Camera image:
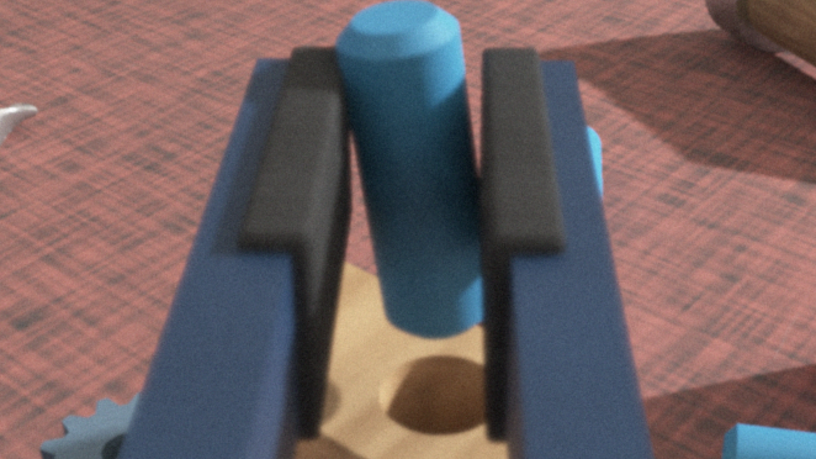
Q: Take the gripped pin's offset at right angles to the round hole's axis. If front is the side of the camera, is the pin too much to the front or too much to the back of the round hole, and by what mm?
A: Too much to the back, 4.7 mm.
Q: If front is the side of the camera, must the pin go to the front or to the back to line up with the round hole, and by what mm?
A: To the front, 4.7 mm.
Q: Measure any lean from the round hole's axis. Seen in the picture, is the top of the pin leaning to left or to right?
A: left
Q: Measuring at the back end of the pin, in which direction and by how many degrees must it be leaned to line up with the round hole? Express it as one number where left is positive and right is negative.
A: -6°
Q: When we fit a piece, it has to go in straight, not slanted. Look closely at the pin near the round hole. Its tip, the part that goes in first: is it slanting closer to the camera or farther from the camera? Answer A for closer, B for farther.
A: A
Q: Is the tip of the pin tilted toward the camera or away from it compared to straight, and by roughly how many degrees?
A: Toward the camera, 2°
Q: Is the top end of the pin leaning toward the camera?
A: No
